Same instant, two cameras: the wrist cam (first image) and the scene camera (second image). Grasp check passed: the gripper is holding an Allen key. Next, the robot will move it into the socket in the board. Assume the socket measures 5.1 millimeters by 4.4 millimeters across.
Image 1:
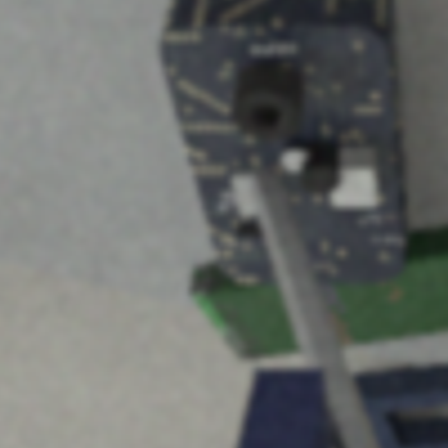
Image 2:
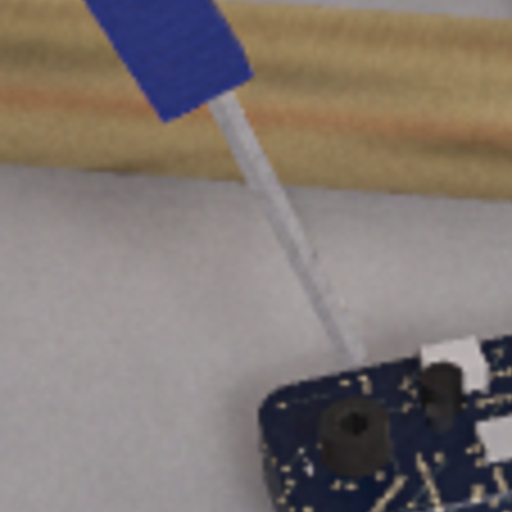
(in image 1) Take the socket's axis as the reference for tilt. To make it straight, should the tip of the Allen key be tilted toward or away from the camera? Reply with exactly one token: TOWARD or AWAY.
TOWARD
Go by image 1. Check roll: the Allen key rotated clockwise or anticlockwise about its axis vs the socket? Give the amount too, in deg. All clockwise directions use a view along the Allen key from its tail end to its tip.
Can't tell exactly from this view: probably between 6 degrees clockwise and 29 degrees anticlockwise. A closer look or another angle would help.
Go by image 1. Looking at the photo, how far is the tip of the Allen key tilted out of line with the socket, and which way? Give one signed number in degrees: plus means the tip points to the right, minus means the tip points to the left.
-13°
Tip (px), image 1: (263,180)
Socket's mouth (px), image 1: (266,117)
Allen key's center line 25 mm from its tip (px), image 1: (297,279)
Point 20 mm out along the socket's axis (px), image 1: (252,225)
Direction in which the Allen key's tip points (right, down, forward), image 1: [-0.29, -0.55, 0.78]
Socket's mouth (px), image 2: (354,421)
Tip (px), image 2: (355,360)
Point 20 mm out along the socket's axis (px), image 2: (347,319)
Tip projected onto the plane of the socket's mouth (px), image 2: (359,417)
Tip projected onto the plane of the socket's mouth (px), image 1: (271,122)
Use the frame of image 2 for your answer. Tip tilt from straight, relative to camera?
14° toward the camera.
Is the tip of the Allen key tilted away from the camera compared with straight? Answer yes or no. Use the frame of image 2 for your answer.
no
